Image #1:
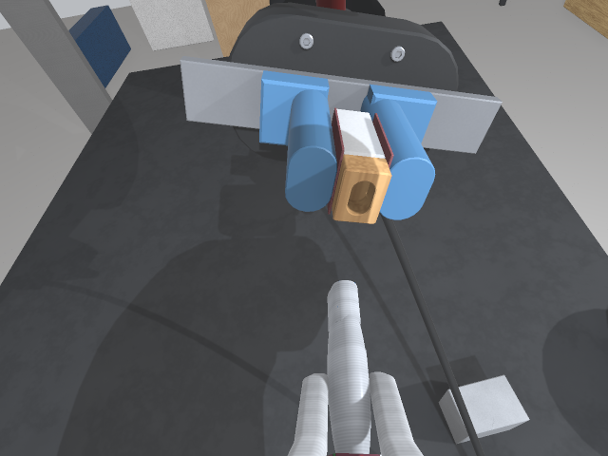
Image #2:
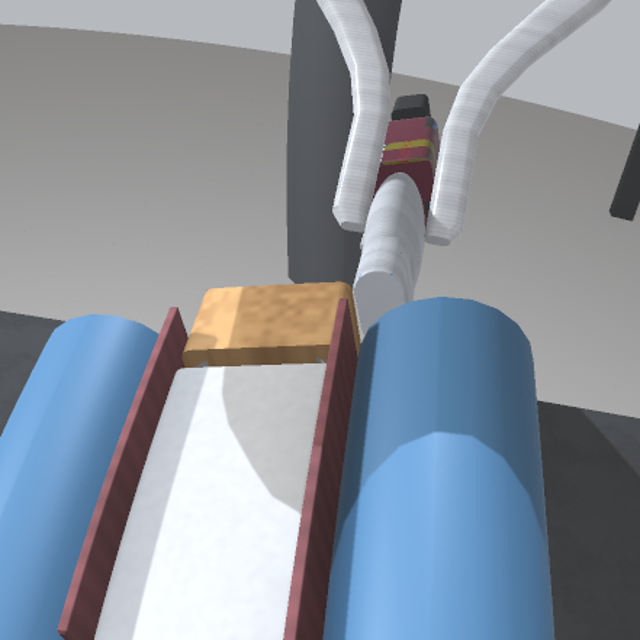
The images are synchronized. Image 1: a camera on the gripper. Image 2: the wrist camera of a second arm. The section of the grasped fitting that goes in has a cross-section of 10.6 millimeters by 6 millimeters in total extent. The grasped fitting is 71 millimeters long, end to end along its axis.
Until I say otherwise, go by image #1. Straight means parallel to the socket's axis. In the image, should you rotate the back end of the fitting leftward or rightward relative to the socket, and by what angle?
Rightward, 3°
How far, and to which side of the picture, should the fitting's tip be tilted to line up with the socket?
3° to the left
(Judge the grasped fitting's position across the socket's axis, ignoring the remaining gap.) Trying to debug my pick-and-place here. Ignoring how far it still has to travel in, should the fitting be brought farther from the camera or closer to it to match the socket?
Closer
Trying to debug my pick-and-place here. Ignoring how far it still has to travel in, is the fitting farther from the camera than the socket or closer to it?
Farther
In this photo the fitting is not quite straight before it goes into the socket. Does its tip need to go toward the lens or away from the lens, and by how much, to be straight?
Away from the lens, 10°
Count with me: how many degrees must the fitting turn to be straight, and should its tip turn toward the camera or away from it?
10 degrees, away from the camera.
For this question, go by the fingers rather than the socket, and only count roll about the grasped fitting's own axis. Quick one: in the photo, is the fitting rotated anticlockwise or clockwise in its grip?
It's rotated clockwise in its grip.
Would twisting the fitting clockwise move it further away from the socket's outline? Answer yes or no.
Yes
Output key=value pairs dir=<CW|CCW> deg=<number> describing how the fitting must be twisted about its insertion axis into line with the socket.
dir=CCW deg=4
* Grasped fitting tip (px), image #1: [341, 290]
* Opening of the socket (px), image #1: [361, 199]
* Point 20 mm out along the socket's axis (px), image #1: [372, 251]
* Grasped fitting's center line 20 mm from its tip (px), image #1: [347, 375]
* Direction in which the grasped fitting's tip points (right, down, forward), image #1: [0.01, -0.79, 0.61]
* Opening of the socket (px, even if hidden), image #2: [294, 358]
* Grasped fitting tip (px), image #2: [381, 309]
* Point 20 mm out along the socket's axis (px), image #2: [324, 230]
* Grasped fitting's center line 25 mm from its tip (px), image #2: [398, 224]
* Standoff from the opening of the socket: 21.7 mm
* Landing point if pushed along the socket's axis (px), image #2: [364, 450]
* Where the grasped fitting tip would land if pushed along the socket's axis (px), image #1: [335, 231]
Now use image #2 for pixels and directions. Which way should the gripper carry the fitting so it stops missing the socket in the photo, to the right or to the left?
It should carry it to the left.
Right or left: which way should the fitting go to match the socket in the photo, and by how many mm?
Left, 7.9 mm
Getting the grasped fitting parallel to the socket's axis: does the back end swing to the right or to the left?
Left
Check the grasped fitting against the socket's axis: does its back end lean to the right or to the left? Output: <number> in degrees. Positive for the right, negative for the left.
2
